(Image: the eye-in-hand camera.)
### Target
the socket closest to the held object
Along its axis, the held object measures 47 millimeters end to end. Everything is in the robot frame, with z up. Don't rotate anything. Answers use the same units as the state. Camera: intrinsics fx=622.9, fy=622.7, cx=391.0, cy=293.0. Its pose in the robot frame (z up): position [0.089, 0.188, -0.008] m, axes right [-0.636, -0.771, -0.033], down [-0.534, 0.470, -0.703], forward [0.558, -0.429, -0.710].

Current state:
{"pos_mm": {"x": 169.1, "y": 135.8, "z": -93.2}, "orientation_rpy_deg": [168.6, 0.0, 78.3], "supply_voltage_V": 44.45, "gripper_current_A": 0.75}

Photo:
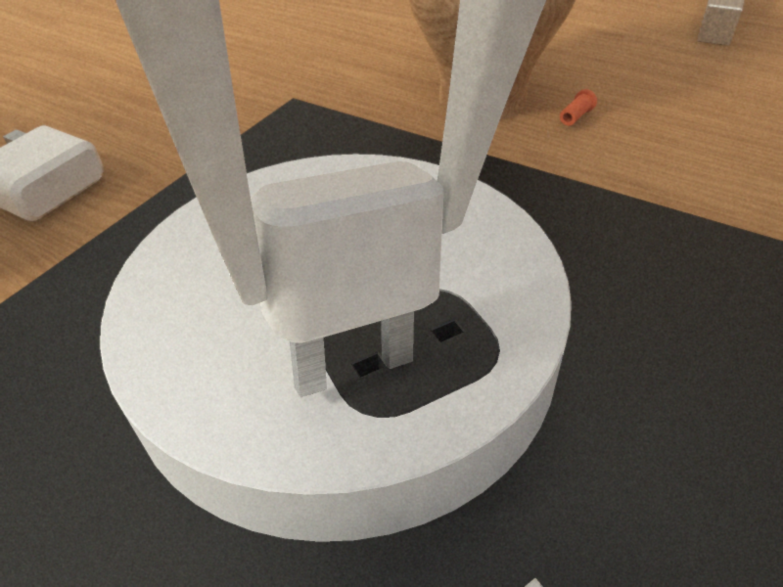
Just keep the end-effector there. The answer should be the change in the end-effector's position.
{"x": 0.0, "y": 0.0, "z": 0.0}
